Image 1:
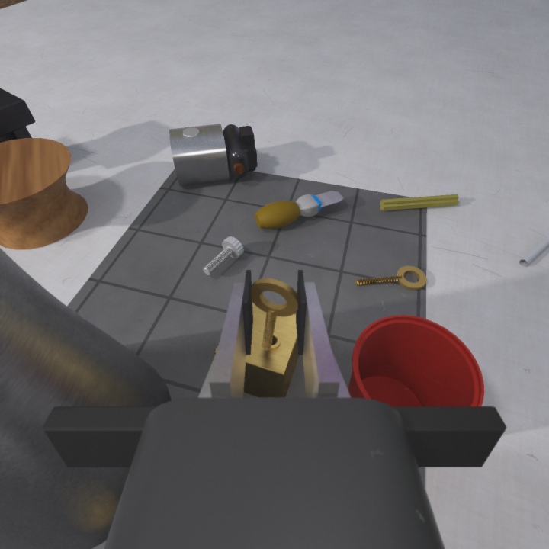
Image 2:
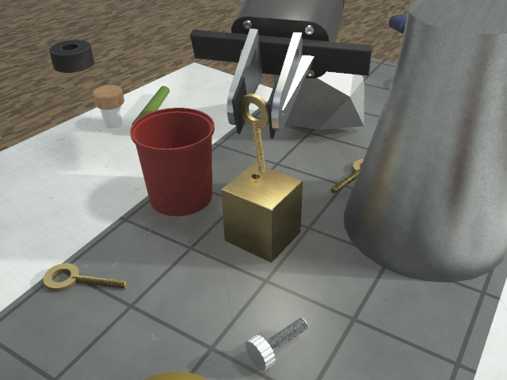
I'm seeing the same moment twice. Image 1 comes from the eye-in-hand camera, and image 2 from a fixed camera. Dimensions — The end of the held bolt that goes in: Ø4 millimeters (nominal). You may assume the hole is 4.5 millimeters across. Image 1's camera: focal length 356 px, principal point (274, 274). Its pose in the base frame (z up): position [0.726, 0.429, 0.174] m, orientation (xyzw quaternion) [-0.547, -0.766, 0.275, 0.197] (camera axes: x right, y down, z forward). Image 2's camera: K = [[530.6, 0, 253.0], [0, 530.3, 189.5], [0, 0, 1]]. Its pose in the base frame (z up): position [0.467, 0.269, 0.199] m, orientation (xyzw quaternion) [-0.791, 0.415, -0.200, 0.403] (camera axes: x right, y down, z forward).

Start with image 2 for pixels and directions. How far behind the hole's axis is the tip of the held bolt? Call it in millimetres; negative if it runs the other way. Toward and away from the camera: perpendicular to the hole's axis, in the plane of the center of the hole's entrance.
+3

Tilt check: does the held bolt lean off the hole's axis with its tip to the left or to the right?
right

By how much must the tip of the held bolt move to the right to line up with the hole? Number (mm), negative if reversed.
-3
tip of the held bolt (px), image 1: (266, 346)
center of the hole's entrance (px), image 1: (271, 340)
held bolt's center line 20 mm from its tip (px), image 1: (270, 321)
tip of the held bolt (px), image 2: (261, 170)
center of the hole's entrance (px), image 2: (255, 176)
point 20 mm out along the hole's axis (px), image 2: (255, 143)
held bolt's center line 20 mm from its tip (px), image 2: (257, 137)
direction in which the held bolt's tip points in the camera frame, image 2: [0.11, 0.81, 0.57]
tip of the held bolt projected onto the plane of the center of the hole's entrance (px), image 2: (261, 172)
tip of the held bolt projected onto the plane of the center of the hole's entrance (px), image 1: (266, 348)

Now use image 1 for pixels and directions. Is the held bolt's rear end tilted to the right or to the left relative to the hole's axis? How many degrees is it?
5.5° right

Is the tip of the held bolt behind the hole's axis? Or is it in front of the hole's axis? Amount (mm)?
4 mm in front
